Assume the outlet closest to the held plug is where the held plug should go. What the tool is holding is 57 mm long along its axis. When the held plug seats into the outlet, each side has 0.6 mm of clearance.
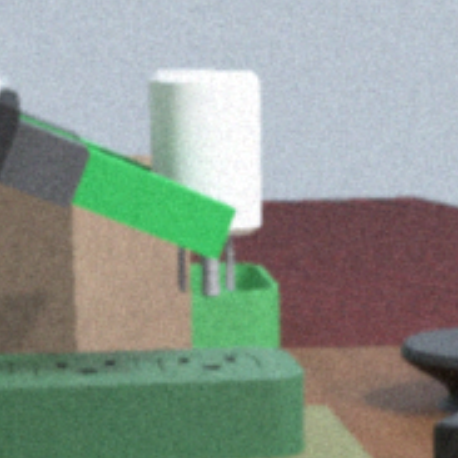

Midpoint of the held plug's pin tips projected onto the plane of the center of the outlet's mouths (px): [209, 363]
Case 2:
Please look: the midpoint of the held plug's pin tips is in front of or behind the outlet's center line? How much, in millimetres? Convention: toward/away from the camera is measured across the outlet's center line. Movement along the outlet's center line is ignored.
Unclear from this view: probably between 4.0 mm in front and 12.0 mm behind. A closer look or another angle would help.
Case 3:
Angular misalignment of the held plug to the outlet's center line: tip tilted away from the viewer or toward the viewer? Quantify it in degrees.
0°
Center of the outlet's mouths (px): [209, 363]
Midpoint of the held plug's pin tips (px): [208, 293]
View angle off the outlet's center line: 80°
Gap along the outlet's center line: 19.1 mm
